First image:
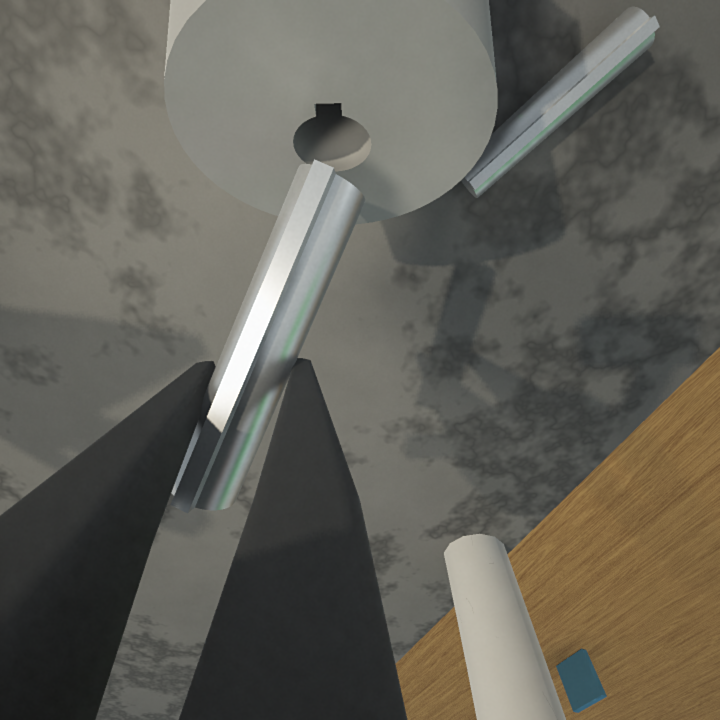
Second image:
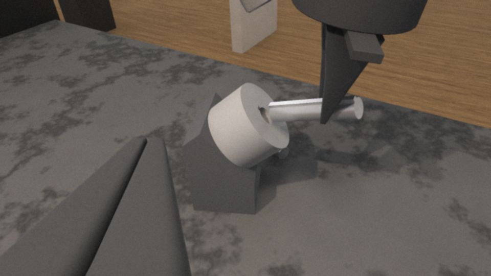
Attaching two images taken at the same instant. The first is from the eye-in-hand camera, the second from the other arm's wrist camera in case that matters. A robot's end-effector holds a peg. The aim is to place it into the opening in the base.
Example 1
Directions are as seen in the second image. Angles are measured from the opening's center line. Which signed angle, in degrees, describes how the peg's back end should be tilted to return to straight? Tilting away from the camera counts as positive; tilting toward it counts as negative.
+18.2°

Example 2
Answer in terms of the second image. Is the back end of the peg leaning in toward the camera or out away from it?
toward

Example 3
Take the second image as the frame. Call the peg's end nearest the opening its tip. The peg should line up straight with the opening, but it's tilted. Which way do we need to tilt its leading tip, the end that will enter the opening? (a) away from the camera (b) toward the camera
b

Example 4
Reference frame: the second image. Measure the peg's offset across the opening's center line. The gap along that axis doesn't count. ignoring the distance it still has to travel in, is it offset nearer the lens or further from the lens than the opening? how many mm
further from the lens, 0.8 mm

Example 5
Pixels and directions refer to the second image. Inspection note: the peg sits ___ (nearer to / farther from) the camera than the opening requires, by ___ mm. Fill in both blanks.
Farther from, 0.8 mm

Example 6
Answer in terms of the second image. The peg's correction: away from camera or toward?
Toward the camera.

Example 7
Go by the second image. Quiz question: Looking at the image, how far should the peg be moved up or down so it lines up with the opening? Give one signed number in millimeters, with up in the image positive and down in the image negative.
+2.3 mm

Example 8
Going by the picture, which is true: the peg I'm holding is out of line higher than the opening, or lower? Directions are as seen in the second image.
lower

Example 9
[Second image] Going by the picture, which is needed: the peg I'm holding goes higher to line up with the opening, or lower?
higher

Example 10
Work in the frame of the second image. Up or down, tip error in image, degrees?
Up 23.4°
